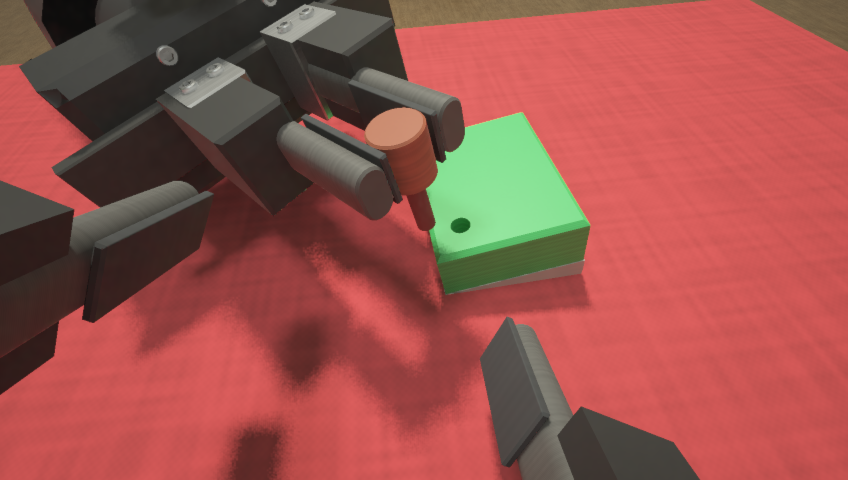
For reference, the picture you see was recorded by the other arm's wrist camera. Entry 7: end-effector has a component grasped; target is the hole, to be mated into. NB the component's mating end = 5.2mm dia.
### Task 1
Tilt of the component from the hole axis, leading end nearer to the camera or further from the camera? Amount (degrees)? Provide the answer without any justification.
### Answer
Further, 1.7°

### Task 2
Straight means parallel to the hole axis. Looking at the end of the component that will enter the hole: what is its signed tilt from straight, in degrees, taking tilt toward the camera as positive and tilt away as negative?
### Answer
-1.7°

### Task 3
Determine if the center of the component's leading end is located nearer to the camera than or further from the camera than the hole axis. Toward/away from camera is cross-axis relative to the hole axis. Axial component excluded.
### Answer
Nearer

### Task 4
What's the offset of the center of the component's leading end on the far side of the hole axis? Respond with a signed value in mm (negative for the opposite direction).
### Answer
-6

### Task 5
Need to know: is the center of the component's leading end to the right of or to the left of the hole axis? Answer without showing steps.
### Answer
Left

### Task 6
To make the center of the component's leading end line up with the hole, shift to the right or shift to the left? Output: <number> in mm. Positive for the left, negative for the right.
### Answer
-9

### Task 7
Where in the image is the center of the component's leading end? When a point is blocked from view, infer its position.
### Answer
(426, 223)

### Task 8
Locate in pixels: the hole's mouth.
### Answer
(460, 225)

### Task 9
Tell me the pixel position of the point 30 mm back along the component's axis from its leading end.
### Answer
(397, 136)

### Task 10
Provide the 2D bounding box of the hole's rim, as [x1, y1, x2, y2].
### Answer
[450, 217, 470, 233]

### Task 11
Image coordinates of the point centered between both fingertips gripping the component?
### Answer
(417, 159)

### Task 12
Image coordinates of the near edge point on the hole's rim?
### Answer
(462, 232)

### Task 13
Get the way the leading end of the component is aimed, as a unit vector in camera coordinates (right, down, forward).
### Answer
[0.21, 0.59, 0.78]

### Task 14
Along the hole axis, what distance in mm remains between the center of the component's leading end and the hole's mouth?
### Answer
11 mm

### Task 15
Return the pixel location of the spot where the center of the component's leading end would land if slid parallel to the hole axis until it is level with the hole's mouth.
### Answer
(433, 248)
